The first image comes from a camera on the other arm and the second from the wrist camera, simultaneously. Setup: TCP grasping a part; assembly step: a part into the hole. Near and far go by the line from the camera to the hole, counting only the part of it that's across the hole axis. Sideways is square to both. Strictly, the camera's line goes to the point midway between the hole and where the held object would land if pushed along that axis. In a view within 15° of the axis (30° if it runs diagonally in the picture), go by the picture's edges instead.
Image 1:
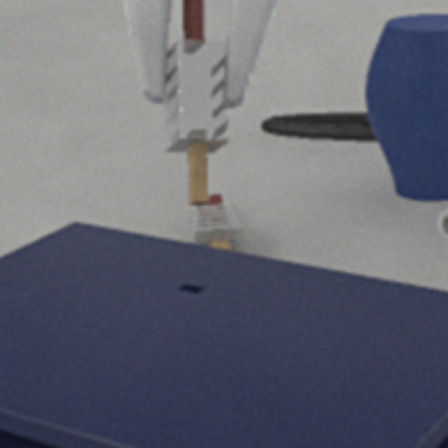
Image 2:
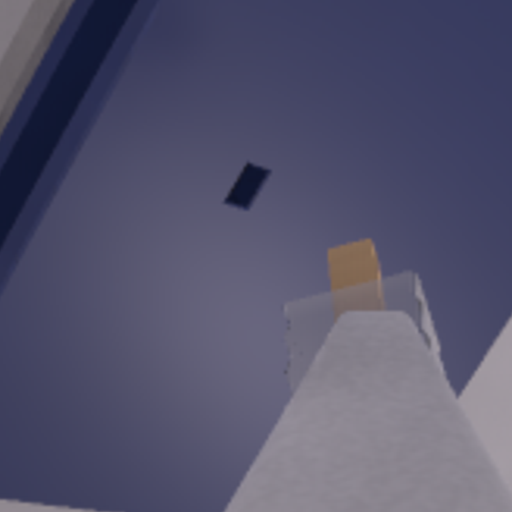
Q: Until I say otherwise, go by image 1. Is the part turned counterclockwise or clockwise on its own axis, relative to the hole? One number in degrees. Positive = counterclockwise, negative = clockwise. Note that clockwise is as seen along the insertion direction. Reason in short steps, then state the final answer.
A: Across its tip, its midline runs from (191, 203) to (205, 204)
Matched to the hole, that would run from (194, 203) to (202, 204)
So it's rolled about 39° clockwise
Final answer: -39
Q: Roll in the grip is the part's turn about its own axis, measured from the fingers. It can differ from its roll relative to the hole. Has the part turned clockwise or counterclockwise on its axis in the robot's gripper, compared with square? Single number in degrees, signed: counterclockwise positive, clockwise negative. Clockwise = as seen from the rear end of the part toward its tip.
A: 15
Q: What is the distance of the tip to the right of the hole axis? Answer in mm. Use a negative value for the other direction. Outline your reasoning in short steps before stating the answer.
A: Tip at (198, 203), hole at (191, 288)
Gap along the axis ≈ 19.6 mm
Pushed straight in, it lands at (203, 290)
Its miss has a component of 12.1 px right
Scale that way ≈ 4.7 px/mm
Offset = 12.1 / 4.7 = 2.6 mm
Final answer: 2.6
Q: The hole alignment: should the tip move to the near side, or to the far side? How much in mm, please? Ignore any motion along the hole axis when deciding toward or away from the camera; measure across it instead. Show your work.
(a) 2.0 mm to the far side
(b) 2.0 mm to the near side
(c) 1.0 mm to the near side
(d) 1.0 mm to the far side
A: Image 1: tip at (198, 203), hole at (191, 288)
Image 2: tip at (352, 254), hole at (247, 187)
Let g be the gap along the axis, d the offset away from image 1's camera, and s the offset to the right in image 1
s ≈ 2.6 mm
In image 1 it looks 17.3 mm out along the axis: 0.92 g + 0.38 d = 17.3
In image 2 it looks 3.1 mm across the axis (right is positive): -0.84 d + 0.54 s = 3.1
Solving: g = 19.6 mm, d = -2.0 mm
Final answer: a
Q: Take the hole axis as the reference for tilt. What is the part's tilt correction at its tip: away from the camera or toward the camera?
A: The tip needs 28° away from the camera.
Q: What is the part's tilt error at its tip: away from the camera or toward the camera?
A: The tip is off by 28° toward the camera.
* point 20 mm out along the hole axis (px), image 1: (185, 199)
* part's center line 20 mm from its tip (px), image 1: (195, 109)
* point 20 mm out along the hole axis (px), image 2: (338, 281)
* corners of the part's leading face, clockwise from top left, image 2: (327, 248), (370, 237), (378, 259), (334, 270)
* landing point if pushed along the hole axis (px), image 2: (262, 163)
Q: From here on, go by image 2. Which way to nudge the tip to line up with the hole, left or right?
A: left
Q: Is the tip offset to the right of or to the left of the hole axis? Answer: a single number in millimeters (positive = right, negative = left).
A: 3.1
